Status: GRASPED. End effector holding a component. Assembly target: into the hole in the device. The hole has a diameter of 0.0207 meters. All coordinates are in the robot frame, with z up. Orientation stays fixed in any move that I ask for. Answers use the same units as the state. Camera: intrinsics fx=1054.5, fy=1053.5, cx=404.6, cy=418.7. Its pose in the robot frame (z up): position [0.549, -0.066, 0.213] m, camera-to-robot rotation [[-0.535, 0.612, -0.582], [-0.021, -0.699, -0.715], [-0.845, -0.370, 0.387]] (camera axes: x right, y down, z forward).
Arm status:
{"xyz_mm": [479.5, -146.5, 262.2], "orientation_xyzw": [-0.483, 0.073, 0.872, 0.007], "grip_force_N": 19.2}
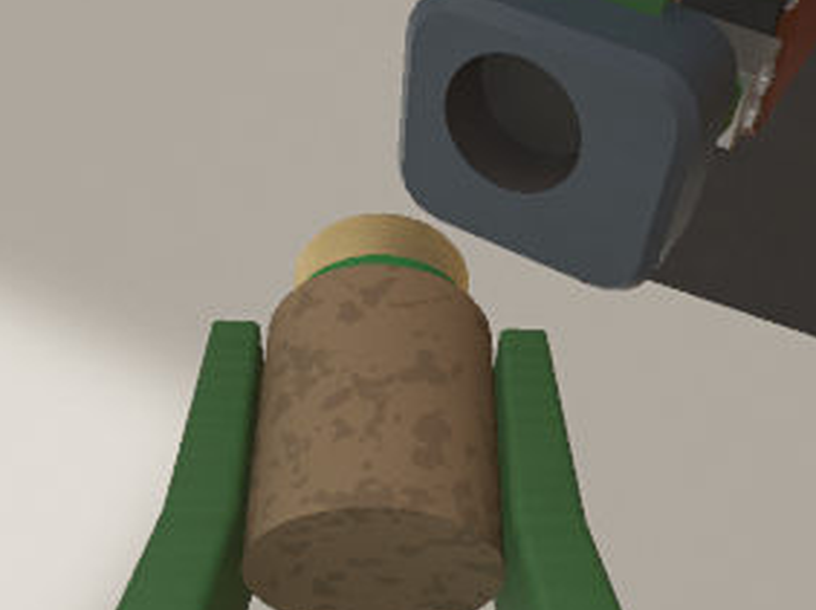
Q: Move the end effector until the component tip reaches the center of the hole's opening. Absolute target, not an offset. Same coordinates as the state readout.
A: [446.3, -143.7, 262.9]

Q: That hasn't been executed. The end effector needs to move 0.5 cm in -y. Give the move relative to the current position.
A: [0.0, -5.0, 0.0]
